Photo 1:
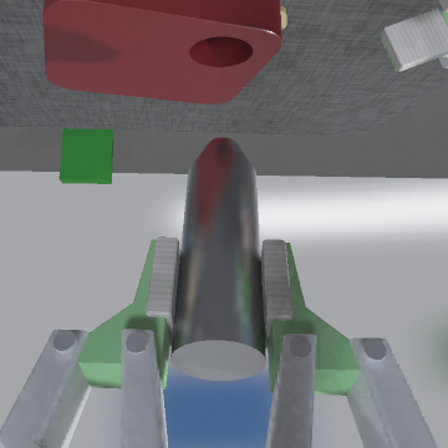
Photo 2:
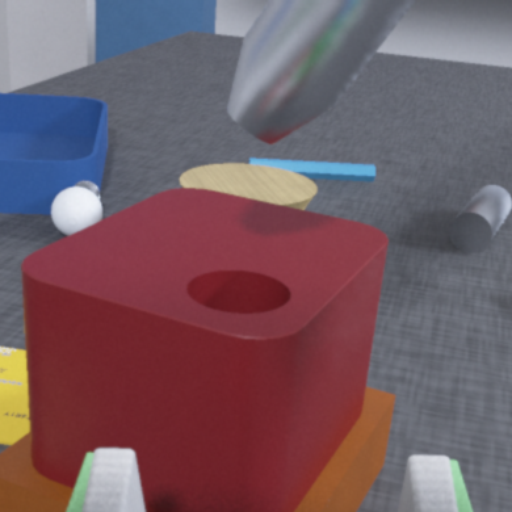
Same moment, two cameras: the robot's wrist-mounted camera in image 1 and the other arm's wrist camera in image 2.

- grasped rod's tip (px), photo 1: [222, 150]
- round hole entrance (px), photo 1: [221, 52]
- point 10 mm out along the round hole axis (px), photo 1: [221, 79]
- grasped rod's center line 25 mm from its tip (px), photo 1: [221, 208]
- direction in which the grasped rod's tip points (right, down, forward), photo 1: [0.03, -0.69, 0.72]
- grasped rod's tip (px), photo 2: [250, 125]
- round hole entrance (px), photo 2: [238, 290]
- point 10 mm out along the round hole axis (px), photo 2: [242, 246]
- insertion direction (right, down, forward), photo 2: [-0.07, 0.90, 0.44]
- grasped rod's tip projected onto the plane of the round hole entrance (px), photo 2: [238, 290]
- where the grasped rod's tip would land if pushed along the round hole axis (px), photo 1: [221, 52]
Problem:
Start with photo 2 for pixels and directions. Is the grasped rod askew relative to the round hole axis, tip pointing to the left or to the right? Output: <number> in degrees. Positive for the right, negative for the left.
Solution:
-32
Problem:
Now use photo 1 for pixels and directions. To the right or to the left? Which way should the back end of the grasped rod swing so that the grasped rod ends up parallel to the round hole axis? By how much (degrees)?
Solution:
2° right
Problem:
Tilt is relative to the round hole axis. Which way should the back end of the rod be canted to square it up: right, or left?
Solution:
It should be canted right.
